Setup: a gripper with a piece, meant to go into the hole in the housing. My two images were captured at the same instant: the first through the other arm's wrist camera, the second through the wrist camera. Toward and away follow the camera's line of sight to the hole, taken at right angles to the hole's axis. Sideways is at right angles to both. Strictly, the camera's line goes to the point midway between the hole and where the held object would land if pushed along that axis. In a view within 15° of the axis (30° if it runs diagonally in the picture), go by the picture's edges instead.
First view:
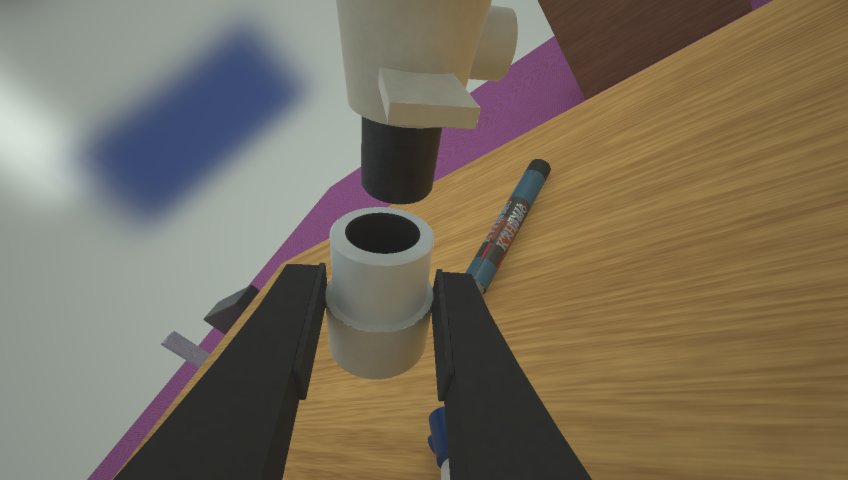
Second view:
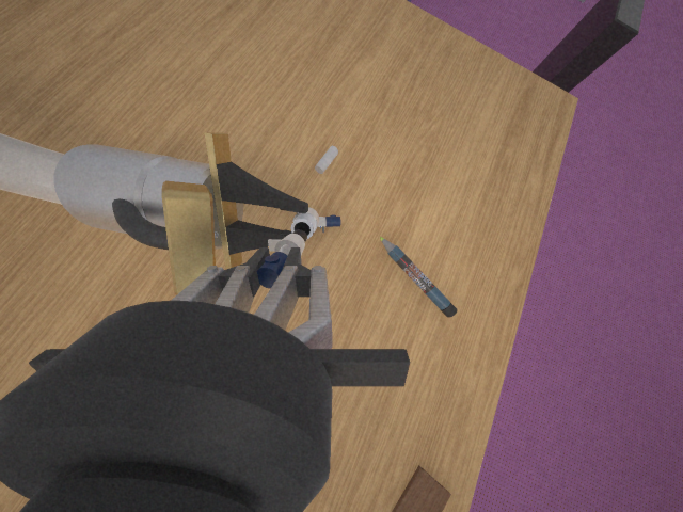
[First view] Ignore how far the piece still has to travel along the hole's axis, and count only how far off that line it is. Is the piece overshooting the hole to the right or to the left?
right
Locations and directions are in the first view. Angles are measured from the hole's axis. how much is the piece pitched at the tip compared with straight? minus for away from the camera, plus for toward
-7°
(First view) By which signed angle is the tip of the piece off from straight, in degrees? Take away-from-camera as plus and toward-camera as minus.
+7°
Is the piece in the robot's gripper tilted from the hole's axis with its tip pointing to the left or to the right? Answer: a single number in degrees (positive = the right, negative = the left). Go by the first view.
-1
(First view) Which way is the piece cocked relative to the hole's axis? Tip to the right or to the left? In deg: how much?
Left, 1 degree
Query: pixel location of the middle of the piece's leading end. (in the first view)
(396, 184)
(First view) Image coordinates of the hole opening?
(383, 231)
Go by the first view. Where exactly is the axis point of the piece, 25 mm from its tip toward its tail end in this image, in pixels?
(412, 3)
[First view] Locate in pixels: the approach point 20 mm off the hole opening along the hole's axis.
(388, 117)
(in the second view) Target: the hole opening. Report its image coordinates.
(302, 229)
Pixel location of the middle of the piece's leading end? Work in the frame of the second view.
(300, 236)
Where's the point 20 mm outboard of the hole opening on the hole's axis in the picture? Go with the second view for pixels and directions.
(297, 239)
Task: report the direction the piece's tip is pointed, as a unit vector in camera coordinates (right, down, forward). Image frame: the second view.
[0.15, -0.49, 0.86]
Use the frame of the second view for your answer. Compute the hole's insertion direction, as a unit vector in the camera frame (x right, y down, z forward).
[0.04, -0.50, 0.87]
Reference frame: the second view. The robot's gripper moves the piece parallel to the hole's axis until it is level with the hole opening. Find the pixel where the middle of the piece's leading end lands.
(302, 231)
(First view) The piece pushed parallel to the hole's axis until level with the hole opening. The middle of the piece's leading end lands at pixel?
(393, 231)
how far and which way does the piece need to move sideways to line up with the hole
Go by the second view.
0.8 mm left
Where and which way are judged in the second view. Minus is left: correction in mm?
-0.8 mm
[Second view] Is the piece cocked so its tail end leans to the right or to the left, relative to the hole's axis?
Left
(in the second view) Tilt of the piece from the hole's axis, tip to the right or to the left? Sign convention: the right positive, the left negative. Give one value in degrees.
6
